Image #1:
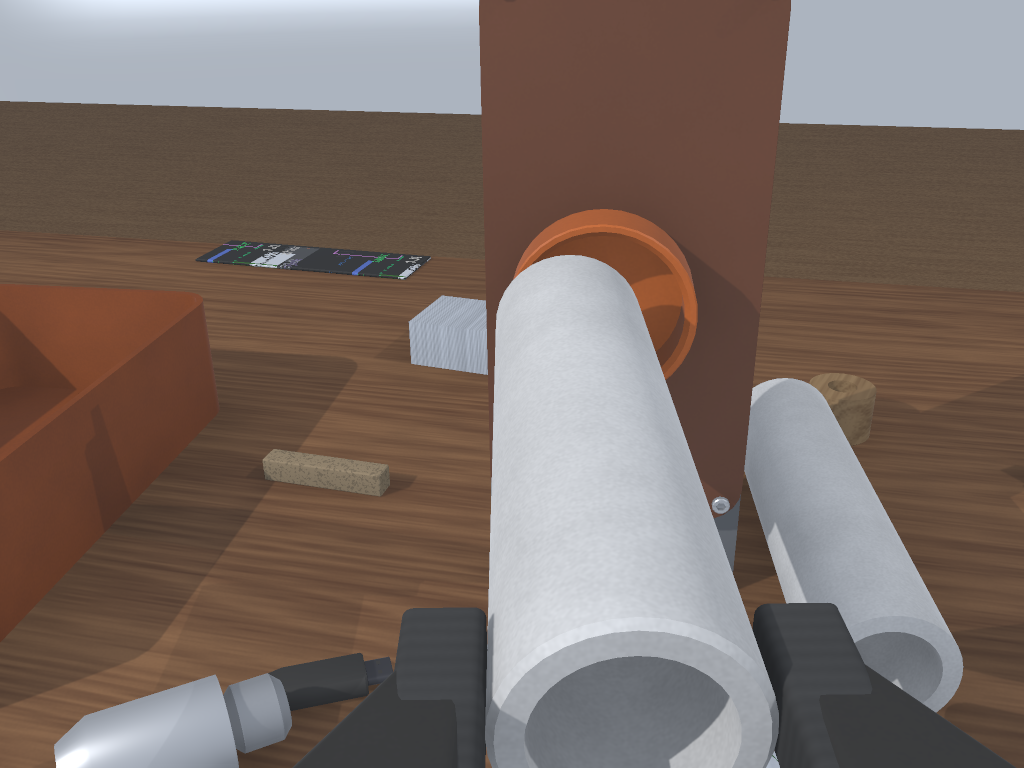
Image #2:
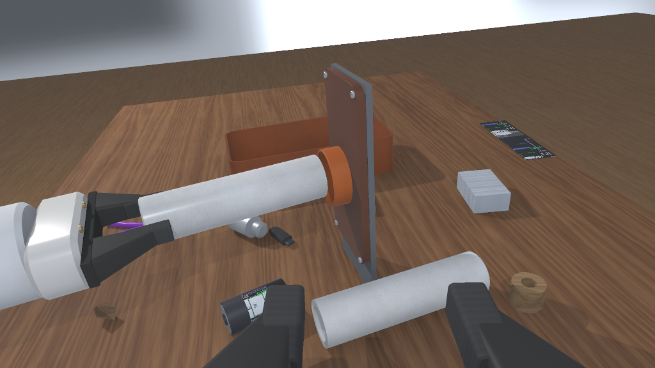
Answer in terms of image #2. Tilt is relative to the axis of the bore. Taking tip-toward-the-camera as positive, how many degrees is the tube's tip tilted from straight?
-5 degrees
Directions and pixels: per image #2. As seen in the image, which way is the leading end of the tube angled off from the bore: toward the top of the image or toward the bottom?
top
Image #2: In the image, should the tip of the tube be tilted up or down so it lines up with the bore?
down
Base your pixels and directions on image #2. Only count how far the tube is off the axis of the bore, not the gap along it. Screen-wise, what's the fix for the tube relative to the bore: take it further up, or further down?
Take it further down on the screen.
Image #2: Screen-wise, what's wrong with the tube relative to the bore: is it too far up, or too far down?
It's too far up on the screen.
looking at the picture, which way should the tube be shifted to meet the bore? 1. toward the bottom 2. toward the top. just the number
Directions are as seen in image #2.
1
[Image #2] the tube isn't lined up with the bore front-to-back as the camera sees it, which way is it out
back, away from the camera
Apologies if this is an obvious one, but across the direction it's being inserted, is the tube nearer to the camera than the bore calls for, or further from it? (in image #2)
further
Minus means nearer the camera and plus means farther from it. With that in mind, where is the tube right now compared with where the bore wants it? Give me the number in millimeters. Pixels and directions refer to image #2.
+7.2 mm
